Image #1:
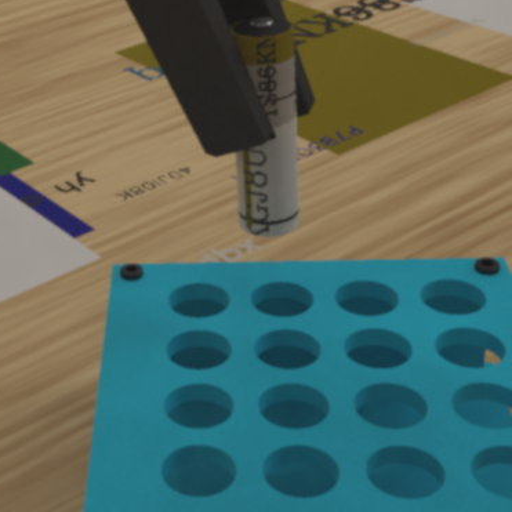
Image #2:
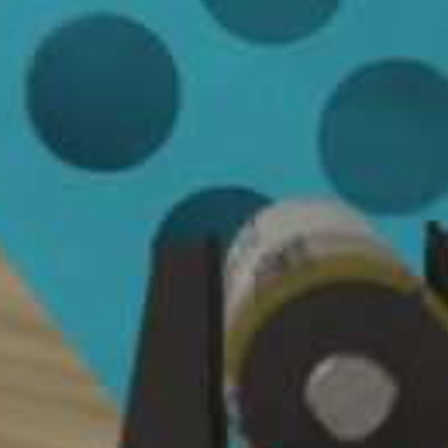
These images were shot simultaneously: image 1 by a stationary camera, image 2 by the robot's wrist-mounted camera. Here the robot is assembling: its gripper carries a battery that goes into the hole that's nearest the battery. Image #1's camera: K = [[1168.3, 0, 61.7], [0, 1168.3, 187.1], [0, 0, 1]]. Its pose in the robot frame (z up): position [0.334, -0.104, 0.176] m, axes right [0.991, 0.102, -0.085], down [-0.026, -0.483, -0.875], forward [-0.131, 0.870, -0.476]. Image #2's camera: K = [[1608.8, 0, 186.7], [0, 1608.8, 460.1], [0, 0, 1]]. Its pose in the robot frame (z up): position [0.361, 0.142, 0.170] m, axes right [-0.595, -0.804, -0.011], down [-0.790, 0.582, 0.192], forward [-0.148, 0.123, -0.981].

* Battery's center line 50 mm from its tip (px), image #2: (350, 393)
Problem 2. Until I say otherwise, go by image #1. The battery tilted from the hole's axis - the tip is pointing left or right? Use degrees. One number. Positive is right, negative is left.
1.8
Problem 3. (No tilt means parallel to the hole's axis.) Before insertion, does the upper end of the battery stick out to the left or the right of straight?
left
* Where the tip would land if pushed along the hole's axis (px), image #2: (290, 259)
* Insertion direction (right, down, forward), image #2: [0.01, -0.19, 0.98]
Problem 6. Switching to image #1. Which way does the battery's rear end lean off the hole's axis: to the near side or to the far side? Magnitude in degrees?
Far side, 2.0°
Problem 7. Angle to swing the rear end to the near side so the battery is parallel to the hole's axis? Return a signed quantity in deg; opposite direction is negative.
2.0
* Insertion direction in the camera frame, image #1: [0.09, 0.88, 0.48]
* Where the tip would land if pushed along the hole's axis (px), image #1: (269, 311)
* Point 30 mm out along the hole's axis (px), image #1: (282, 196)
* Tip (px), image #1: (269, 223)
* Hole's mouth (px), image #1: (282, 298)
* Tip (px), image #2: (305, 280)
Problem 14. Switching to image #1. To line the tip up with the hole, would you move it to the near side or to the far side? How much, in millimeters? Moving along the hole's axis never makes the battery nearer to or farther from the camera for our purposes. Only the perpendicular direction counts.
Far side, 5.7 mm
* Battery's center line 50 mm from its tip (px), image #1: (261, 26)
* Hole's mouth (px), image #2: (226, 263)
